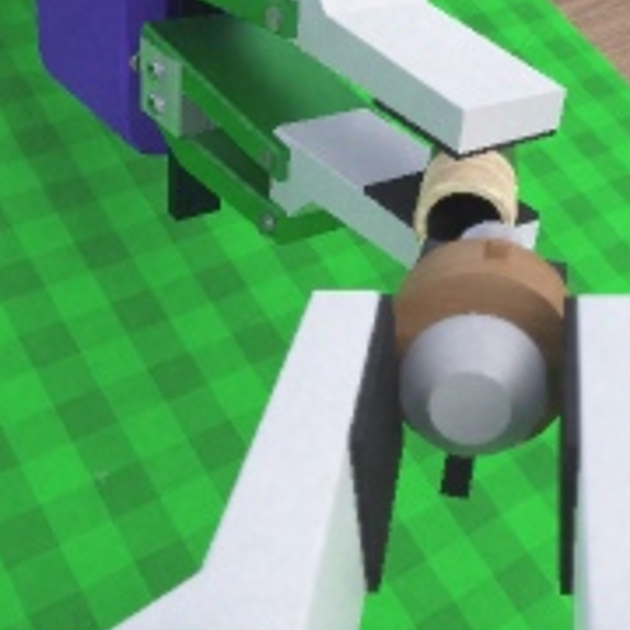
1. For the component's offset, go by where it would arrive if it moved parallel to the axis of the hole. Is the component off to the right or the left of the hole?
It's off to the right.
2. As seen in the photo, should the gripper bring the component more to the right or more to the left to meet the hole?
It should bring it more to the left.
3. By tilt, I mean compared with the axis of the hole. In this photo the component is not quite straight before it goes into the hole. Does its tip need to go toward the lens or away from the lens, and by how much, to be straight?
Toward the lens, 11°
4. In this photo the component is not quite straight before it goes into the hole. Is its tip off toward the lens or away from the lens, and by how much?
Away from the lens, 11°
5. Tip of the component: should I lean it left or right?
Left.
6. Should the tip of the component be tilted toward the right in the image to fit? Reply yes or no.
no
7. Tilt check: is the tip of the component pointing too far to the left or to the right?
right
